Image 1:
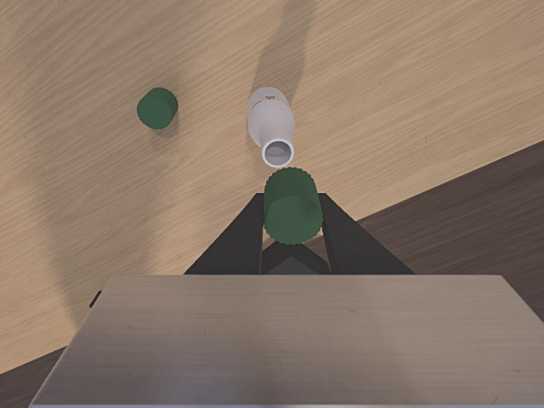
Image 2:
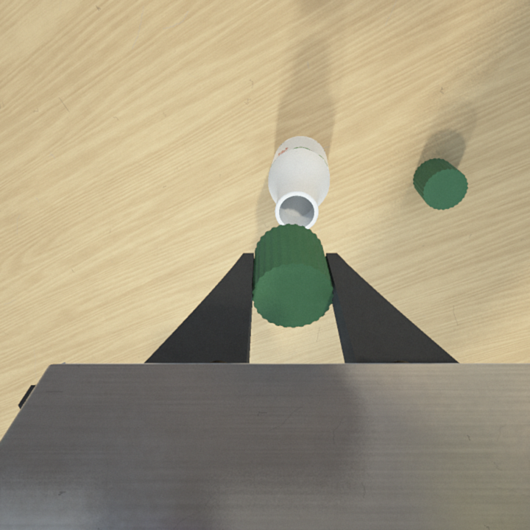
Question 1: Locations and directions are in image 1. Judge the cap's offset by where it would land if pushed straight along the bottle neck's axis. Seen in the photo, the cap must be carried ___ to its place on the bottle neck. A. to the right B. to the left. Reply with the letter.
B
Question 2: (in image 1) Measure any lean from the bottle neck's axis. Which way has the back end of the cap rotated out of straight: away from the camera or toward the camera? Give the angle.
Toward the camera, 4°
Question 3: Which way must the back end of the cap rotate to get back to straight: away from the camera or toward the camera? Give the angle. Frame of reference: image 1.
Away from the camera, 4°
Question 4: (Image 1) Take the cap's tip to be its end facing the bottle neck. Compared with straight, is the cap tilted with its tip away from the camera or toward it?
It's tilted with its tip away from the camera.
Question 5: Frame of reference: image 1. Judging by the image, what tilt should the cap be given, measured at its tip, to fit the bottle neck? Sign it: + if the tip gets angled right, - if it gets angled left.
-4°
